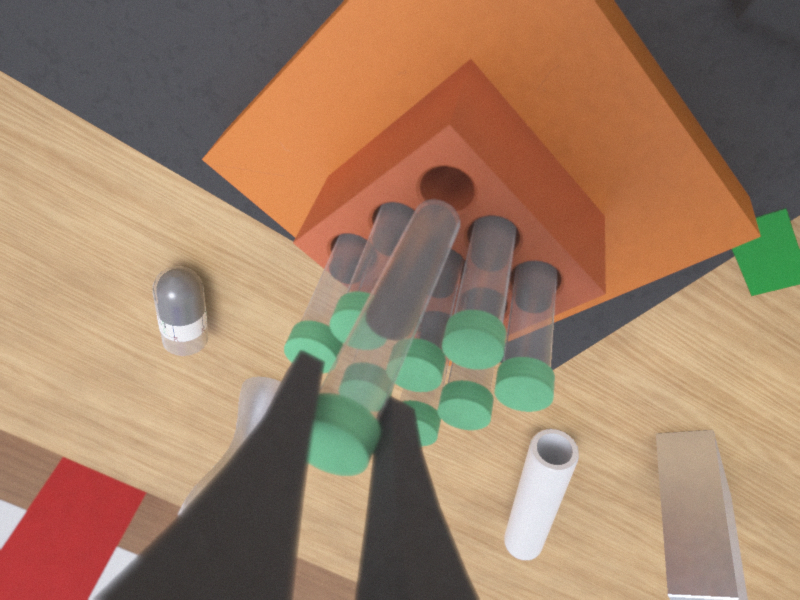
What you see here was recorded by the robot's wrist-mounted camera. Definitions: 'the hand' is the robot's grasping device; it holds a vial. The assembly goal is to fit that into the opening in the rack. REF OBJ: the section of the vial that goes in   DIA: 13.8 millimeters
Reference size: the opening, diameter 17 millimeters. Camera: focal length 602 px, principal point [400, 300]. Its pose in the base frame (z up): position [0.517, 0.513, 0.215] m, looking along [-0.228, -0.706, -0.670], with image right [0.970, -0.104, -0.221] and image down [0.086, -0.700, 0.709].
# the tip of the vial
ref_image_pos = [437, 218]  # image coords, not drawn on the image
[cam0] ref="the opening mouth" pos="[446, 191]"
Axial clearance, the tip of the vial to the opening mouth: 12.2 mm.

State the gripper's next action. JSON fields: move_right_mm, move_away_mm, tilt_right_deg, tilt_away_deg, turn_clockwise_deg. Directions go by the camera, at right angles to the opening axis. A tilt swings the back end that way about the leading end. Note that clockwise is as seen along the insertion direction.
{"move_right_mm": 0.3, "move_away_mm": -1.0, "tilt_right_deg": 5, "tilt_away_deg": 4, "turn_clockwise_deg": 0}
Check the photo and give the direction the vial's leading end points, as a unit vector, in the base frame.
[0.07, -0.10, -0.99]
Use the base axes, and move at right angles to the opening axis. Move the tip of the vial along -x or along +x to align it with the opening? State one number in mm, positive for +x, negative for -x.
+1
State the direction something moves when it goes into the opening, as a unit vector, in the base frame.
[0.00, 0.00, -1.00]
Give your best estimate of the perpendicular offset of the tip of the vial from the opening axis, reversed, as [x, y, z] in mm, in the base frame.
[0.5, 0.8, 0.0]
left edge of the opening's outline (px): [419, 184]
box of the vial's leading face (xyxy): [417, 200, 458, 236]
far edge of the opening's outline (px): [440, 212]
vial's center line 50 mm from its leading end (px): [383, 332]
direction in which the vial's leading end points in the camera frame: [0.30, -0.63, 0.72]
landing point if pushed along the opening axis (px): [444, 193]
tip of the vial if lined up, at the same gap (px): [439, 216]
